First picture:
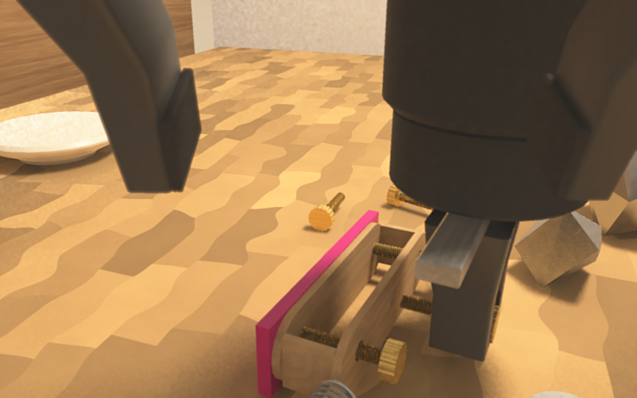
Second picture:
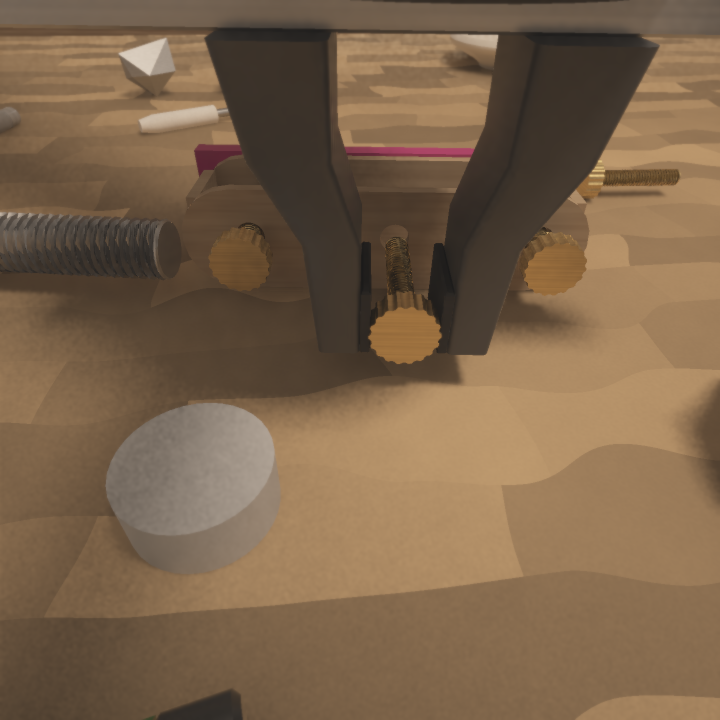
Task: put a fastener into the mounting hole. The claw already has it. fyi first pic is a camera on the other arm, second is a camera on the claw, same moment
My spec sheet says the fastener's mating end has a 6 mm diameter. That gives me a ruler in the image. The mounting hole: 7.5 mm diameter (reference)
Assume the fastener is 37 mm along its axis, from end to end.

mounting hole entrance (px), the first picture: (393, 298)
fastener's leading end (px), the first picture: (401, 300)
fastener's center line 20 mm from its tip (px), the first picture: (451, 313)
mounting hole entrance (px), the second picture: (394, 238)
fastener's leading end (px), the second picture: (396, 246)
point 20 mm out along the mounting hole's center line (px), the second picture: (398, 279)
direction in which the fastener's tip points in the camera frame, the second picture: [0.01, -0.65, 0.76]
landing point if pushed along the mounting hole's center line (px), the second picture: (396, 239)
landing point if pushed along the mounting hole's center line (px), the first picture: (393, 298)
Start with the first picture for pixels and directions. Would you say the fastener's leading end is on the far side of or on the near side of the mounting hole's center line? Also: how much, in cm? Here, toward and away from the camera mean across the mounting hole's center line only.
0.1 cm to the far side
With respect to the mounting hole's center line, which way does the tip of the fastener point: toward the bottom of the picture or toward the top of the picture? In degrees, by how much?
0°
